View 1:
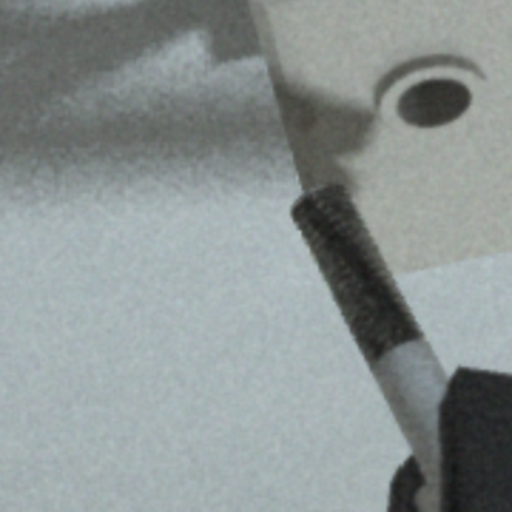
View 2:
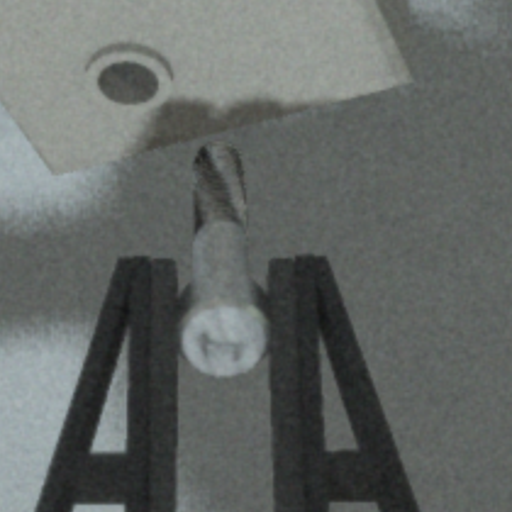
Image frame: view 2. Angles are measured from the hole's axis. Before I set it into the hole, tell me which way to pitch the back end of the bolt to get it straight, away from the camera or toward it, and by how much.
Away from the camera by 18°
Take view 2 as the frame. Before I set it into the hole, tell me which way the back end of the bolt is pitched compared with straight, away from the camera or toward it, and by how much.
Toward the camera by 18°
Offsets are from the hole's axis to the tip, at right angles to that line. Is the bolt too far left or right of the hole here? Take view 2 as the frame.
right
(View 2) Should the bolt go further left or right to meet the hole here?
left
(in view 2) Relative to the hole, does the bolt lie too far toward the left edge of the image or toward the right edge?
It lies too far toward the right edge.
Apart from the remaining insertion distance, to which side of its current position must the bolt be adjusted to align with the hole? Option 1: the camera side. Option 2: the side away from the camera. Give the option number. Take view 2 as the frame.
1
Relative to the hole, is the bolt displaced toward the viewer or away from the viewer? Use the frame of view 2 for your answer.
Away from the viewer
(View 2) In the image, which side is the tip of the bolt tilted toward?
Left
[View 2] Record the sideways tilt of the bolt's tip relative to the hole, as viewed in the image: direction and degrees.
Left, 2°
